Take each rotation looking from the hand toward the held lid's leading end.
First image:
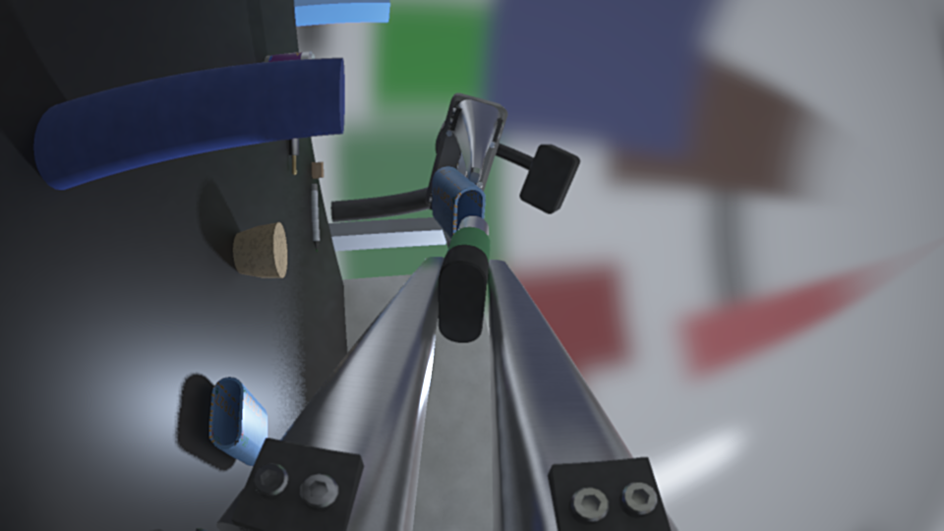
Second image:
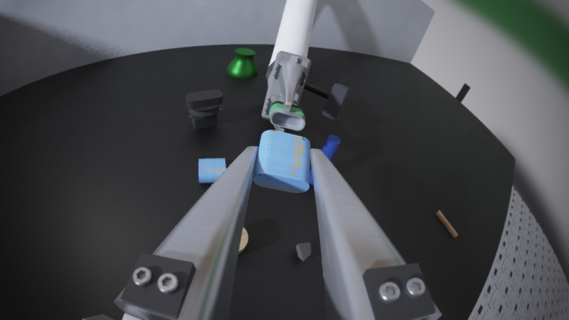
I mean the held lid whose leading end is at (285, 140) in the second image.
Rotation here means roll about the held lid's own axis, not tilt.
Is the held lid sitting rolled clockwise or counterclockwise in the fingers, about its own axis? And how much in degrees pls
Clockwise, 13 deg

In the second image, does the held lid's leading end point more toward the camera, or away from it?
Away
